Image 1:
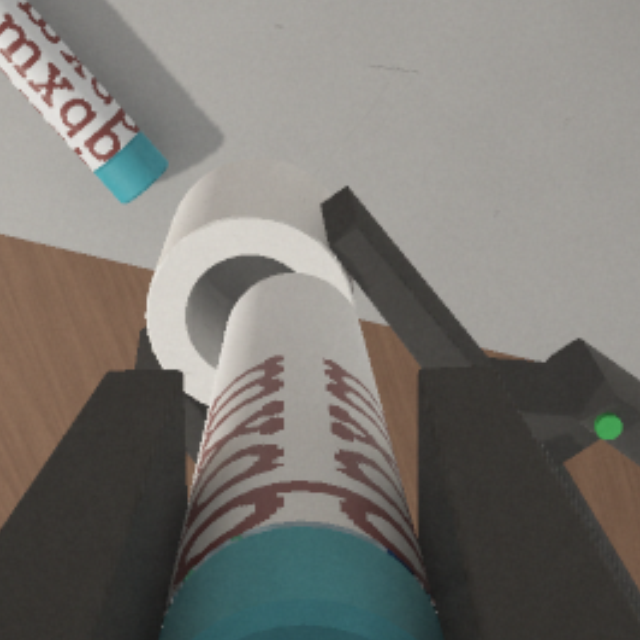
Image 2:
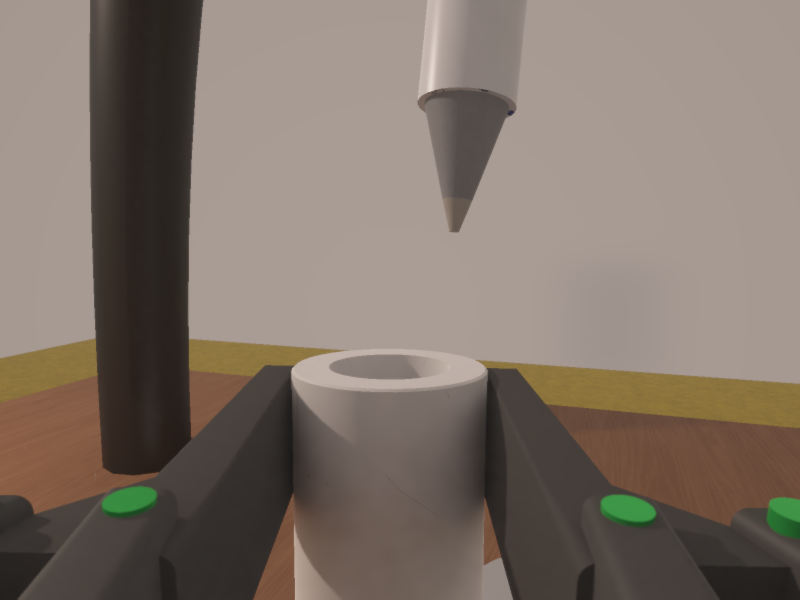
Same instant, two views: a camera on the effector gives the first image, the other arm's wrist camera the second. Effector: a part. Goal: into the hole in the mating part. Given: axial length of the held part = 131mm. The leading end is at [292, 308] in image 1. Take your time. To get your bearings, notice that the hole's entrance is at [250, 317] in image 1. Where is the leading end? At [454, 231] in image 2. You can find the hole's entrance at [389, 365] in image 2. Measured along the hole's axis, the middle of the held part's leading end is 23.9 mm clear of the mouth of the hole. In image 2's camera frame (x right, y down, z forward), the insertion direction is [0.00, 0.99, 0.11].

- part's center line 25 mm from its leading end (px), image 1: [293, 344]
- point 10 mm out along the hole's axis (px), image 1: [248, 338]
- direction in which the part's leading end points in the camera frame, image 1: [-0.01, -0.15, 0.99]
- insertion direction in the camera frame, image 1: [0.00, -0.28, 0.96]
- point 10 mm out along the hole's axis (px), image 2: [389, 310]
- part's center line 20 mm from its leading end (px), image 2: [465, 121]
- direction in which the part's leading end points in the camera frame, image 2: [-0.10, 1.00, 0.00]
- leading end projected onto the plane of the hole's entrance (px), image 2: [452, 361]
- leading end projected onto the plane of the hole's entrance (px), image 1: [294, 261]
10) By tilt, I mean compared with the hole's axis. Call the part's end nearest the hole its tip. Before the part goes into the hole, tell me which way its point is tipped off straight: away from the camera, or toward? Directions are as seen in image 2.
Toward
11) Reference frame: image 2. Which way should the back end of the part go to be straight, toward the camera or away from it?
Toward the camera, by 6°.
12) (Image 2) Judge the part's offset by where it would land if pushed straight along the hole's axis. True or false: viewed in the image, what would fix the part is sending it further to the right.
False
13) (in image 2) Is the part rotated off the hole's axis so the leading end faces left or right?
left
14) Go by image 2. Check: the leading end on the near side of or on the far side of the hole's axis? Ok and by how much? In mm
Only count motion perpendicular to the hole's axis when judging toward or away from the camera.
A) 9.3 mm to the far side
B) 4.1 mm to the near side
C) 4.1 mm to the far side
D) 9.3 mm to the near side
C
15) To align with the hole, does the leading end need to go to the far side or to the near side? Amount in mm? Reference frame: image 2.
4.1 mm to the near side
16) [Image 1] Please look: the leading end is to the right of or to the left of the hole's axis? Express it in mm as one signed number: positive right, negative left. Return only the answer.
6.4
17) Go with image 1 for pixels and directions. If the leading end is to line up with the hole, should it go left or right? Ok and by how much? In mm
6.4 mm left
